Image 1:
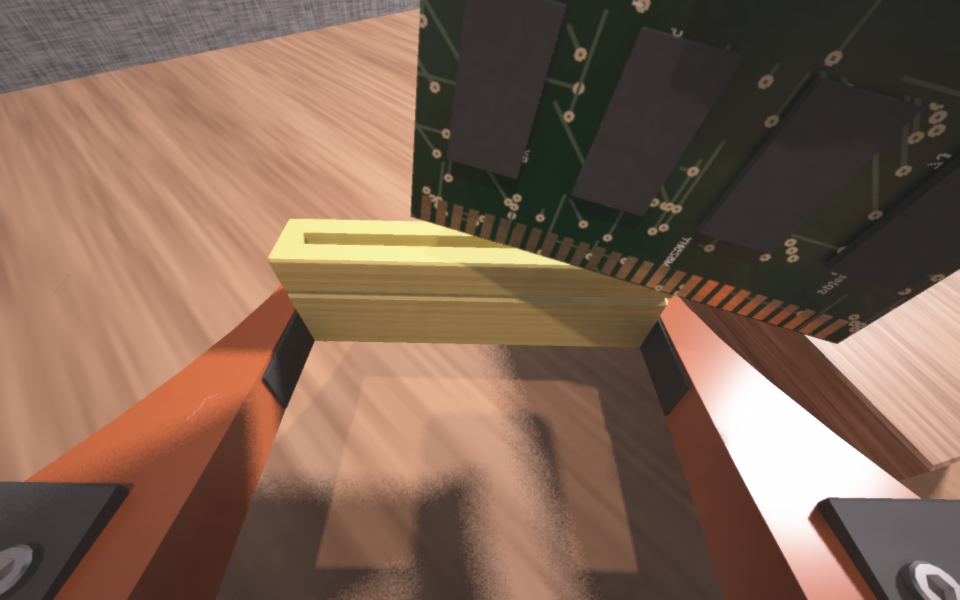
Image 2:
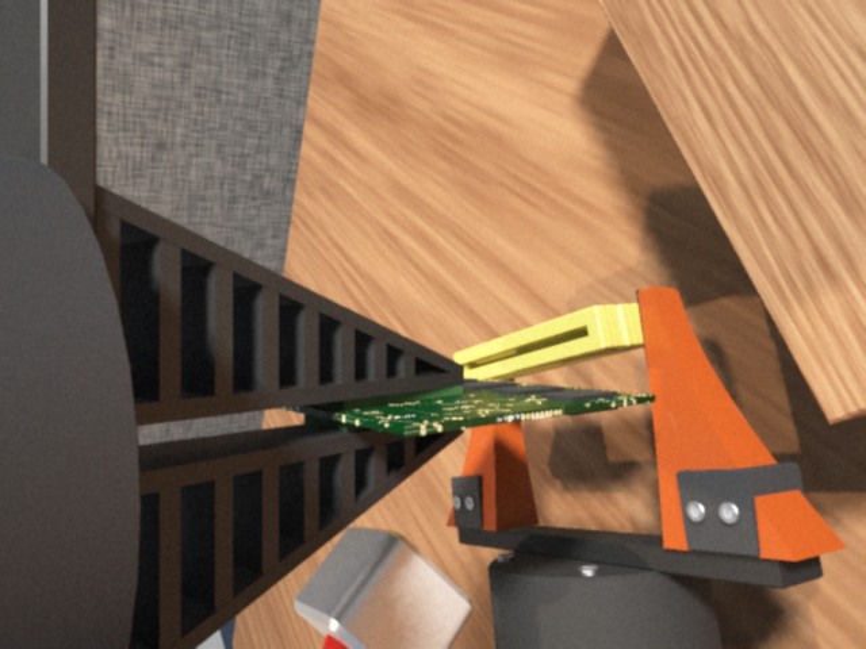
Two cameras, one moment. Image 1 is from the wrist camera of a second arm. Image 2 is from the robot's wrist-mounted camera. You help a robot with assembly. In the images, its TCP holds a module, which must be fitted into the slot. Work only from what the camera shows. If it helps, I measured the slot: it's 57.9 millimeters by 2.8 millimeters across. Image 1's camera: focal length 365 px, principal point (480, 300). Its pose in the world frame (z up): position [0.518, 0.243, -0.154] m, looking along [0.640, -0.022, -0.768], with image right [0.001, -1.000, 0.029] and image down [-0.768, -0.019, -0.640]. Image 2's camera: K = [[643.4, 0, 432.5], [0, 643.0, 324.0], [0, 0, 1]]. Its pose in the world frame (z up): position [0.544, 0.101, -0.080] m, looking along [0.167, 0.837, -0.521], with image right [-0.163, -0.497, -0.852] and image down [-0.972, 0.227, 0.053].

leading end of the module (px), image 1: (620, 276)
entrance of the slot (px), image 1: (479, 241)
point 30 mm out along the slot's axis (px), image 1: (484, 10)
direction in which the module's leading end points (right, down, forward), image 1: [-0.18, 0.64, 0.74]
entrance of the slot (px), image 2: (516, 351)
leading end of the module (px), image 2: (552, 388)
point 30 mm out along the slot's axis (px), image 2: (423, 360)
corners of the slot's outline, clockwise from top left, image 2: (460, 363), (586, 324), (589, 336), (462, 372)
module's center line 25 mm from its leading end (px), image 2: (479, 395)
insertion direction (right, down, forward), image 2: [0.86, -0.06, 0.51]
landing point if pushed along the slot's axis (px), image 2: (568, 385)
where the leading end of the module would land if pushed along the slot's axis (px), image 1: (608, 302)
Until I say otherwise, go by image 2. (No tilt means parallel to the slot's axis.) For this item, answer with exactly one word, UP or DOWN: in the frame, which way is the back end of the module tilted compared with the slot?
UP
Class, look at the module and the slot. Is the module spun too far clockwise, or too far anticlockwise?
clockwise
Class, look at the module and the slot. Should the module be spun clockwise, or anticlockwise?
anticlockwise
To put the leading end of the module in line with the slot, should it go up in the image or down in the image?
up
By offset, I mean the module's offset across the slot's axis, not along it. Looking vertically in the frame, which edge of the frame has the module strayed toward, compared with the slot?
The bottom edge
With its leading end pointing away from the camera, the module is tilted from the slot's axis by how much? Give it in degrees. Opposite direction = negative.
9.2
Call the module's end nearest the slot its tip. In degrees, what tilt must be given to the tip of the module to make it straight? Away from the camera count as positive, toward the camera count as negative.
-9.2°
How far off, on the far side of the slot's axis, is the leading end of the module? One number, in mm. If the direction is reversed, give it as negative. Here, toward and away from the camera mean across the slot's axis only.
-19.3
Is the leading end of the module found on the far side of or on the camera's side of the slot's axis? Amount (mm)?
19.3 mm to the camera's side
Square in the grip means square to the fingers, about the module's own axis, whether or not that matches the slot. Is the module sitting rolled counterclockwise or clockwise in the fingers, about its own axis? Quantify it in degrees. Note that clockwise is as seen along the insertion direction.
0.0 degrees
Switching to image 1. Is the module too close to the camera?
Yes.
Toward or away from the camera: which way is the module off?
Toward the camera
